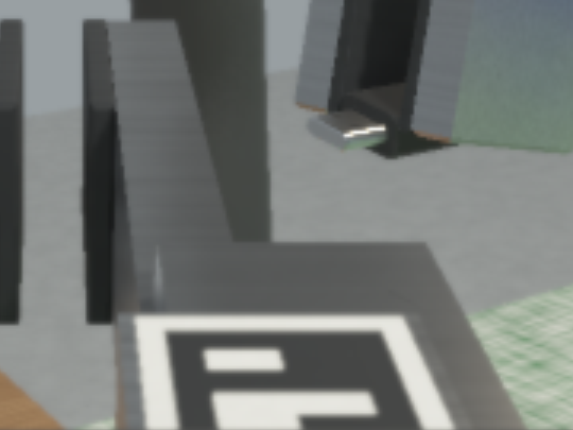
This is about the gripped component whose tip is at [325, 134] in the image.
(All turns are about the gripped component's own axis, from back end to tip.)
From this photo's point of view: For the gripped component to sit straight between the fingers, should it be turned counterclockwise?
yes
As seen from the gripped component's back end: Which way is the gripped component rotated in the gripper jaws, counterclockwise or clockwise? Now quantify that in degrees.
11.2° counterclockwise
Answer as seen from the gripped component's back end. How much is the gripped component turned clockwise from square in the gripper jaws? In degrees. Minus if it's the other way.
-11.2
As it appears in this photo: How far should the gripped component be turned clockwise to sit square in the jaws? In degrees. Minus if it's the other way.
-11.2
